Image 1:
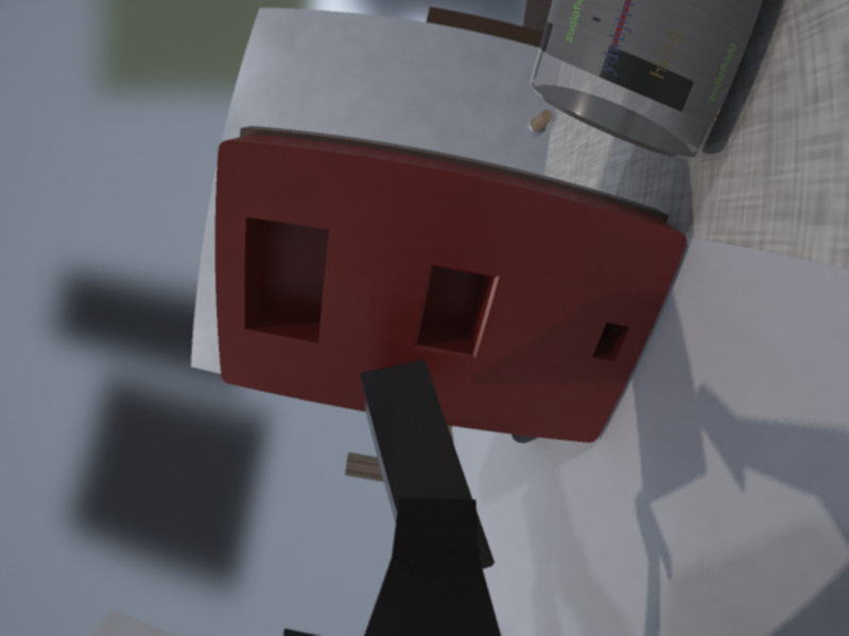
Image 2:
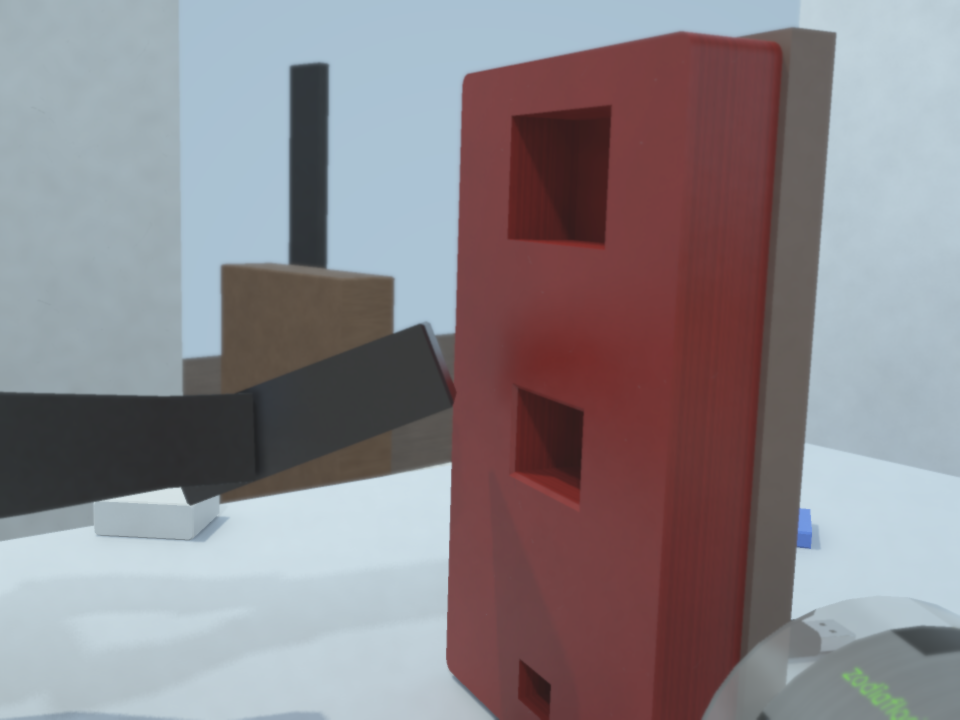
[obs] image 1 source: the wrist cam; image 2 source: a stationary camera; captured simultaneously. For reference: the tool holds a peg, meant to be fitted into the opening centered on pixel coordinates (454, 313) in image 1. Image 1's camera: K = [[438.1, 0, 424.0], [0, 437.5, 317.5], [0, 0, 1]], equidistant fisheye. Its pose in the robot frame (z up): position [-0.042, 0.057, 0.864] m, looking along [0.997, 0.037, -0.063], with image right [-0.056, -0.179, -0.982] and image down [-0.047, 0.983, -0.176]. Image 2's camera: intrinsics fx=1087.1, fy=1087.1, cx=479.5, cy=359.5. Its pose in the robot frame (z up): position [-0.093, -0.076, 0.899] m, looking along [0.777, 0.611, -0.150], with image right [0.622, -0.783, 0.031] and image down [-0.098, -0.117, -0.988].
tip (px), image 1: [392, 387]
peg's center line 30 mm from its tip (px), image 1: [418, 473]
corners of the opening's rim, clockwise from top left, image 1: [433, 266], [495, 278], [473, 356], [416, 346]
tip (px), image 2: [441, 360]
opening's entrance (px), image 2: [544, 444]
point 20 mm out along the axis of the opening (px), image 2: [462, 450]
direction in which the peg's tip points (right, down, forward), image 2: [0.94, -0.35, -0.02]
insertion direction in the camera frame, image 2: [0.90, -0.04, 0.44]
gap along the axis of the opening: 15.3 mm
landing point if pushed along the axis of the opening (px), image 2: [500, 358]
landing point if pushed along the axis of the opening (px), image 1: [396, 361]

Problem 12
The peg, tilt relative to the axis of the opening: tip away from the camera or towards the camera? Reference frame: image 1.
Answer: towards

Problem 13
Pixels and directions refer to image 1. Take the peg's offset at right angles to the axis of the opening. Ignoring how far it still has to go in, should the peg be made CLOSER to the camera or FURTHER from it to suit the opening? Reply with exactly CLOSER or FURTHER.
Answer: CLOSER

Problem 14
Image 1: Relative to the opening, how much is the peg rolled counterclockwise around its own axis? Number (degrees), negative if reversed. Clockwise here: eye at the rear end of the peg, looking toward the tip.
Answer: +11

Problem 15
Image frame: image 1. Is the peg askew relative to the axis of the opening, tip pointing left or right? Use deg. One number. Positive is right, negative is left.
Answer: -19
